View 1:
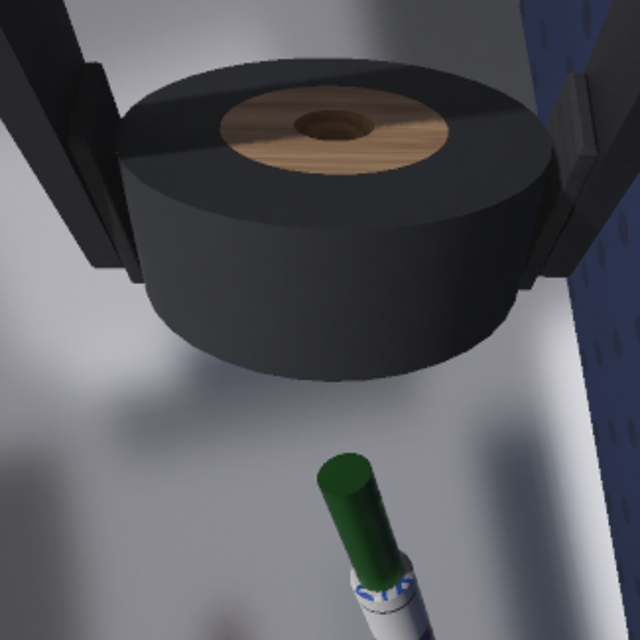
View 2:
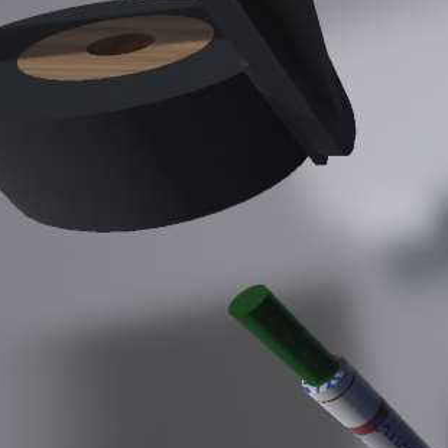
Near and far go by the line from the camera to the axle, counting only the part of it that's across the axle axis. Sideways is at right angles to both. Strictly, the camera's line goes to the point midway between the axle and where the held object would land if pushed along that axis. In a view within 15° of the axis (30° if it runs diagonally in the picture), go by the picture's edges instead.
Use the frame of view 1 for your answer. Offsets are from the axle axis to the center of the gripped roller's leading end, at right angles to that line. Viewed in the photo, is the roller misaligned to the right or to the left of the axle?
Right
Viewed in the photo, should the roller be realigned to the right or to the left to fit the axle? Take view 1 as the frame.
Left
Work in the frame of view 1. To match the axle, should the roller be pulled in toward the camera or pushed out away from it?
Pulled in
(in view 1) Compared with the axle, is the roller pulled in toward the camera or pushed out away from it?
Pushed out
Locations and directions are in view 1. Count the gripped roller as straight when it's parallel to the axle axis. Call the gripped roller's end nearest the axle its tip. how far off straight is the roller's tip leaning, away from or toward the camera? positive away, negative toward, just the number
+3°
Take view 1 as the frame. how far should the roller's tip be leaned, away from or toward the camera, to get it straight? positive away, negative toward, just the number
-3°
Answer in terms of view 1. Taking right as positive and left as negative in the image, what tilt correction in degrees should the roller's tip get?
15°
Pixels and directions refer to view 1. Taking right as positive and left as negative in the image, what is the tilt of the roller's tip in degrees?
-15°
